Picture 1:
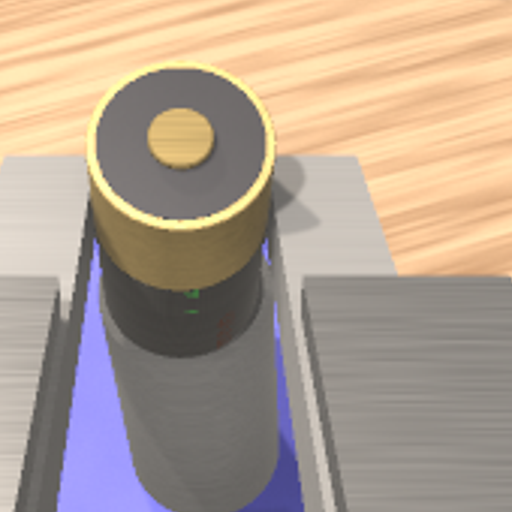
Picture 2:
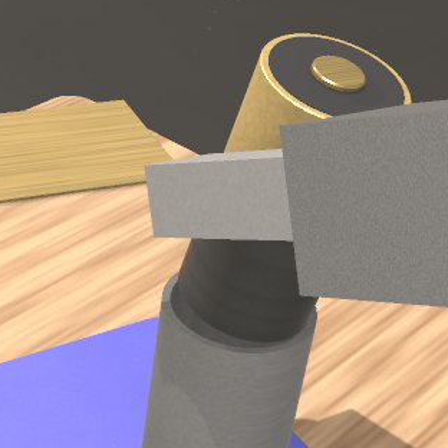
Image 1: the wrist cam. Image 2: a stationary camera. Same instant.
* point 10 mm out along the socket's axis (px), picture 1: x=180, y=254
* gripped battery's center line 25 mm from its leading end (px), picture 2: x=286, y=193
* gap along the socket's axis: 3.4 mm
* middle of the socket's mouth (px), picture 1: x=185, y=287

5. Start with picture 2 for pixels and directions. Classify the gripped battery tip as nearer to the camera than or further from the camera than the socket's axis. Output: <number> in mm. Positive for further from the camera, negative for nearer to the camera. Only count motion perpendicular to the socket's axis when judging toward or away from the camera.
-1.2
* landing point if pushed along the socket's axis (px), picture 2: x=241, y=308
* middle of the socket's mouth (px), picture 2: x=239, y=304
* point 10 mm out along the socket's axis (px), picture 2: x=247, y=261

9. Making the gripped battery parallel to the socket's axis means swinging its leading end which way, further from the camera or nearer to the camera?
nearer

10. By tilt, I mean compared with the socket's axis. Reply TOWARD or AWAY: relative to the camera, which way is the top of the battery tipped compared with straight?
TOWARD
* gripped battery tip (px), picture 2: x=243, y=294
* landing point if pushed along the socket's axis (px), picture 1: x=182, y=293

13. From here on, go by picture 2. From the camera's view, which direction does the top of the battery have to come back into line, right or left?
Left

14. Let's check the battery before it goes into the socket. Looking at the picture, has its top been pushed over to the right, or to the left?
Right
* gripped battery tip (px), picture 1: x=180, y=282

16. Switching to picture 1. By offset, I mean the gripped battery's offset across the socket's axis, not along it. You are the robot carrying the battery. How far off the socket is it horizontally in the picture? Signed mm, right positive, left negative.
-0.6 mm

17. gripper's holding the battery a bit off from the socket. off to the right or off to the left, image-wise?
to the left

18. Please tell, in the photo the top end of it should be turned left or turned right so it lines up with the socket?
left

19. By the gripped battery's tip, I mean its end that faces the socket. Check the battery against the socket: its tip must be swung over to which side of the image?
Right
